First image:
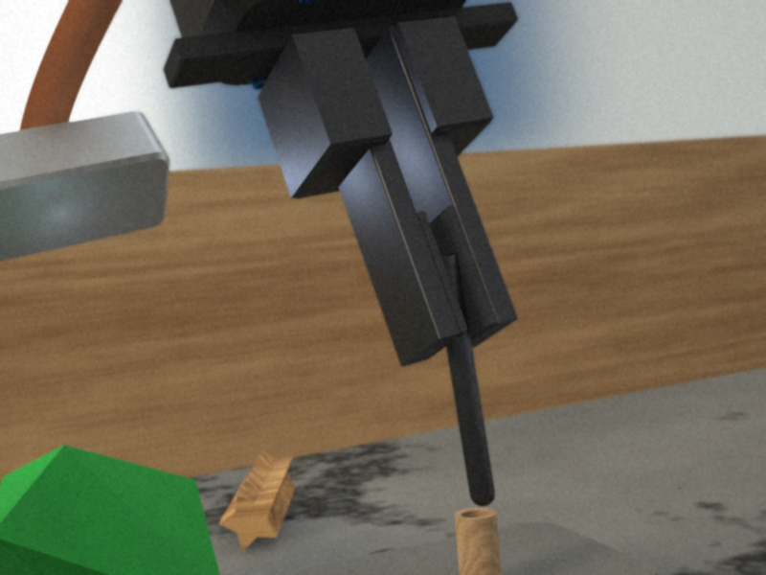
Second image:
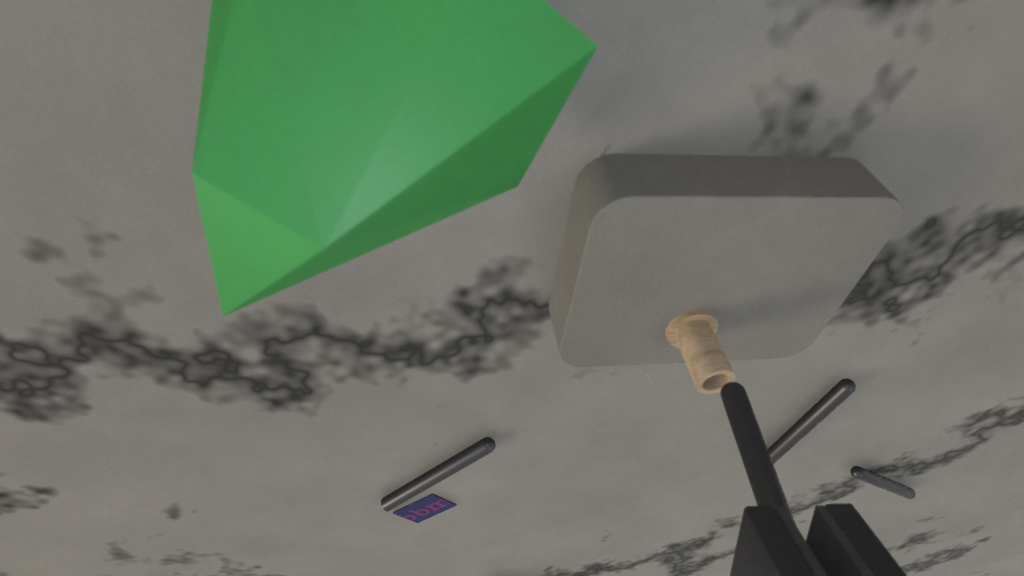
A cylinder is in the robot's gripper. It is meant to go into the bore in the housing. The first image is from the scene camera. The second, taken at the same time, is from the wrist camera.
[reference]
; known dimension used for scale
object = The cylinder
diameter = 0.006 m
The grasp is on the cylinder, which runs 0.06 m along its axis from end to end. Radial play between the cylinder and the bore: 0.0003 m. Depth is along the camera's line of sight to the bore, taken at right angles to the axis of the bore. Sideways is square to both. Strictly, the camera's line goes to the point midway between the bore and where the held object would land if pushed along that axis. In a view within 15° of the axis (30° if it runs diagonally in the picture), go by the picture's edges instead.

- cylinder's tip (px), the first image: [484, 505]
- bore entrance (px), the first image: [475, 513]
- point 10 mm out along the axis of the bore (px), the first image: [472, 471]
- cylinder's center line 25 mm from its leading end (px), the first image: [467, 402]
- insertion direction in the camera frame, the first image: [0.08, 0.99, 0.07]
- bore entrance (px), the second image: [716, 382]
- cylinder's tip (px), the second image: [729, 384]
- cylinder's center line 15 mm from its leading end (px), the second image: [749, 438]
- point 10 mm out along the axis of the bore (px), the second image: [732, 417]
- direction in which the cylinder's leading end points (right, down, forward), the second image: [-0.03, -0.72, 0.70]
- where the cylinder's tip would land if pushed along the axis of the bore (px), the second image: [727, 380]
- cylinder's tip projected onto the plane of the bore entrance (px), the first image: [484, 510]

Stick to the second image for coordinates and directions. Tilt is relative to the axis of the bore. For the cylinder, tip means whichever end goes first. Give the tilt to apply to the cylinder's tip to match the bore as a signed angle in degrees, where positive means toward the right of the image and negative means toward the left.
-5.3°

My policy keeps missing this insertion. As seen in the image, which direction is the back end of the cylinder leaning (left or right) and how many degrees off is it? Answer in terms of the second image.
Left, 5.3 degrees

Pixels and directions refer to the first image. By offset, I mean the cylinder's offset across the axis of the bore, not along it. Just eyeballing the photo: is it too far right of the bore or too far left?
It's too far right.

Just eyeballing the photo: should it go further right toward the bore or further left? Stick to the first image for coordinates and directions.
It should go further left.
